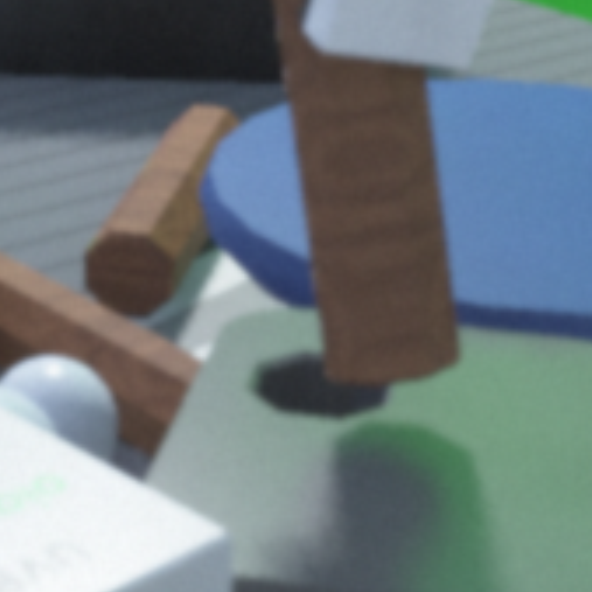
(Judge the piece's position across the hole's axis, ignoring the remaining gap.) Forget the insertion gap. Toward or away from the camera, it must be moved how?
Away from the camera
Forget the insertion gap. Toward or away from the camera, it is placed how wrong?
Too much toward the camera
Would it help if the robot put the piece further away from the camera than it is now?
Yes
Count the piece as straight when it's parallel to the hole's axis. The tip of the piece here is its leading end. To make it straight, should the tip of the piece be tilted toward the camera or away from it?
The tip should be tilted 11° away from the camera.
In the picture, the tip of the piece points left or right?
right
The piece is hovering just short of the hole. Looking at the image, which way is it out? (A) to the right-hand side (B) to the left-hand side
A
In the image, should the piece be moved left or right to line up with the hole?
Left
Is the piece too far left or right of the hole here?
right
